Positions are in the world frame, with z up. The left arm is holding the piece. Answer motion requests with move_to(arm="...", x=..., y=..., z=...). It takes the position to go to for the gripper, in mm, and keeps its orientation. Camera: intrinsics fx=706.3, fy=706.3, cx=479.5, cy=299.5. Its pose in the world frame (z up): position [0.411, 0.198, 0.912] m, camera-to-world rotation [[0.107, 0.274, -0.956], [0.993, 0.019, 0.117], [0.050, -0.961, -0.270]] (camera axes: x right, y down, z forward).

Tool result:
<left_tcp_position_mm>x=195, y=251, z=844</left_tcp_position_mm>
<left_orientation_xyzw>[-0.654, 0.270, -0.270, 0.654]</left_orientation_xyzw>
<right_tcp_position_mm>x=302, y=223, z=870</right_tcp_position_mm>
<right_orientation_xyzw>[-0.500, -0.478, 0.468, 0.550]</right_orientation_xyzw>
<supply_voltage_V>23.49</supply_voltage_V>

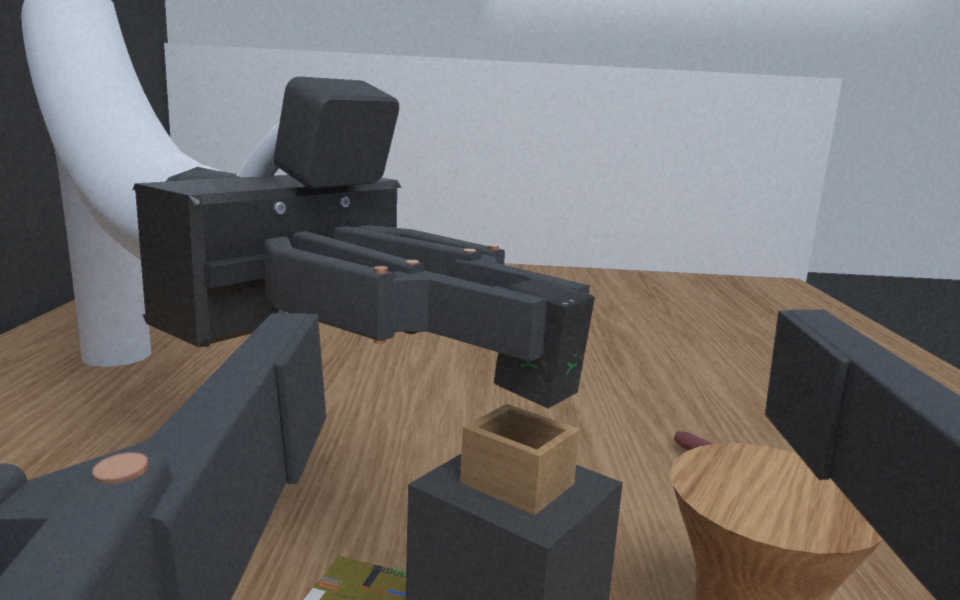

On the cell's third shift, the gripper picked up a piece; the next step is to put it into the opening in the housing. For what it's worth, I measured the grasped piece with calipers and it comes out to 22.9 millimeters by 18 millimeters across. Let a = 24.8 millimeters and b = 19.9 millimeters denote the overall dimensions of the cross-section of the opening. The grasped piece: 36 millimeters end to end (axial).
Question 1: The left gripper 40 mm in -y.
move_to(arm="left", x=195, y=211, z=844)

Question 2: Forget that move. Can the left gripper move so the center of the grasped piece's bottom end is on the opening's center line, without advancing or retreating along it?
move_to(arm="left", x=192, y=248, z=844)
